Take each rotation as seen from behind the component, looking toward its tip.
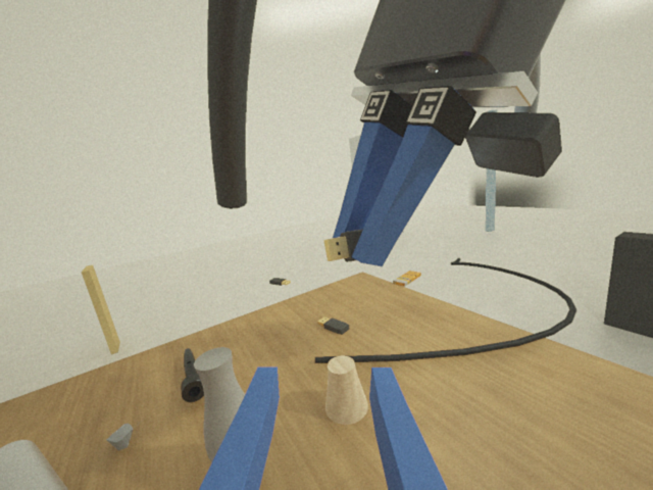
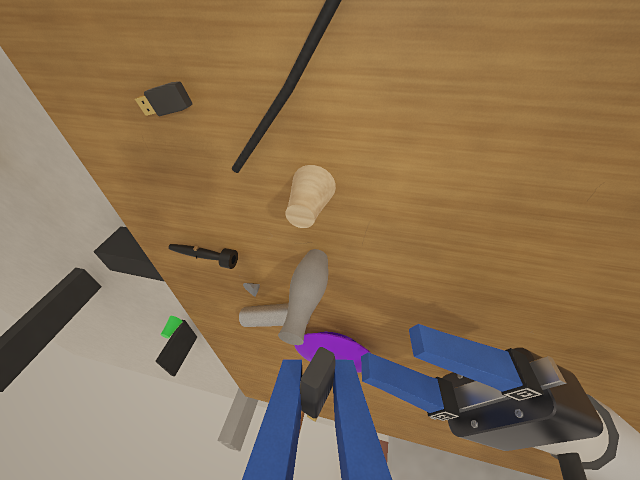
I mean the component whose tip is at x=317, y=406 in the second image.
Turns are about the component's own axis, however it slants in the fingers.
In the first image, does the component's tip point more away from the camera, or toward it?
Toward
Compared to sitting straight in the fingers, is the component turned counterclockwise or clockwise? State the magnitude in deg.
Clockwise, 28°
